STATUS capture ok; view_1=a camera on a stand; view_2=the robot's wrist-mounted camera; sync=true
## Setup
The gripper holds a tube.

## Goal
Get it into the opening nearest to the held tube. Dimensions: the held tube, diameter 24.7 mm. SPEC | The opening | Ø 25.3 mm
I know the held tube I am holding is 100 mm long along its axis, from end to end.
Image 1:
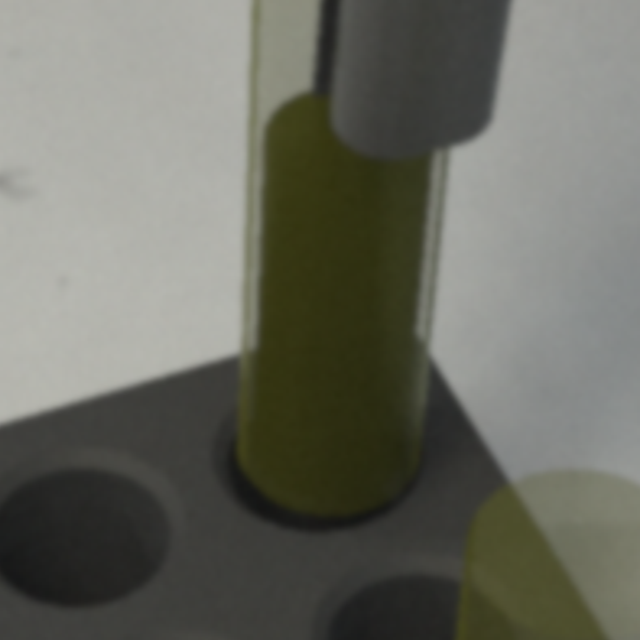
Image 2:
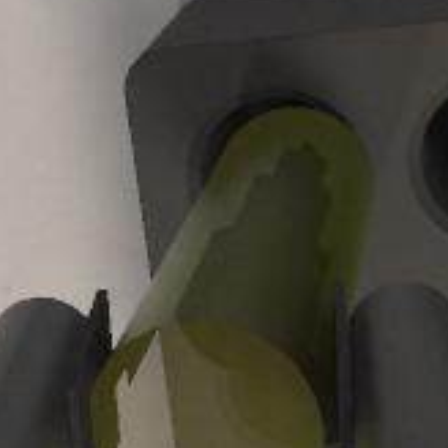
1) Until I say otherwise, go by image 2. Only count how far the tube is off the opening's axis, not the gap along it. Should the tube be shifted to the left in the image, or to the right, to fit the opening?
It should be shifted to the left.

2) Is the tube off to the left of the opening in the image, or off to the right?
It's off to the right.

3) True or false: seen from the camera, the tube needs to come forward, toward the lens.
False
